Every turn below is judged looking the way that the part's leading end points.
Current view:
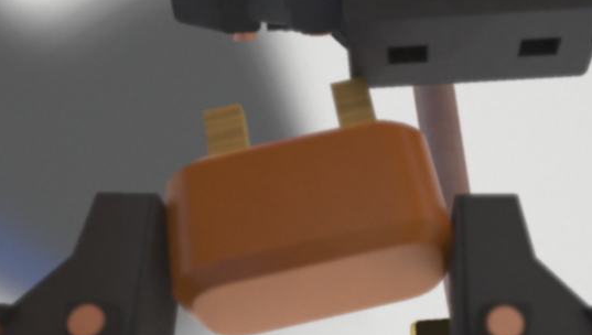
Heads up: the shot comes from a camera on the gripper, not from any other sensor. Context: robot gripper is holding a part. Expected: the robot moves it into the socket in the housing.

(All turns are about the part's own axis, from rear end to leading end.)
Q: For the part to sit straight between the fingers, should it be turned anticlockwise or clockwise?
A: clockwise

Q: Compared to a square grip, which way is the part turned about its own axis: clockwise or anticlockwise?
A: anticlockwise
